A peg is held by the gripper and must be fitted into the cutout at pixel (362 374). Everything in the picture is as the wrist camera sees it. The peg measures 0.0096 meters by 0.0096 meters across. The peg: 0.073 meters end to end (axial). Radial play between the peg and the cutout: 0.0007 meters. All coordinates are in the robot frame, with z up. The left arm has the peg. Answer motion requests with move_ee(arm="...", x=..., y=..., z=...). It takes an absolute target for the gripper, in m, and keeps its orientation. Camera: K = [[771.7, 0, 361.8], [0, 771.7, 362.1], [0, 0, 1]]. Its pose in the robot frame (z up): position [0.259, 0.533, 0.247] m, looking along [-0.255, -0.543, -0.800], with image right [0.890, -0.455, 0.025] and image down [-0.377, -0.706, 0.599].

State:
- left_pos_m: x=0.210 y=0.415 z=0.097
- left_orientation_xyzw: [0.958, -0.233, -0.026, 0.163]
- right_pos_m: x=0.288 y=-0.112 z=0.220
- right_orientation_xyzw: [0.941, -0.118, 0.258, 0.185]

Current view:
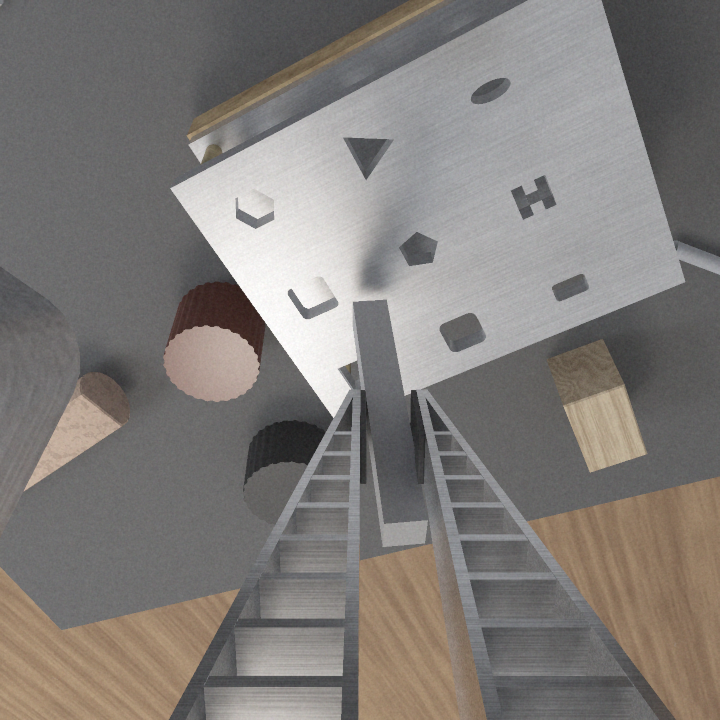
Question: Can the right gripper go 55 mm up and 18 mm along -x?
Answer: move_ee(arm="right", x=0.270, y=-0.112, z=0.275)
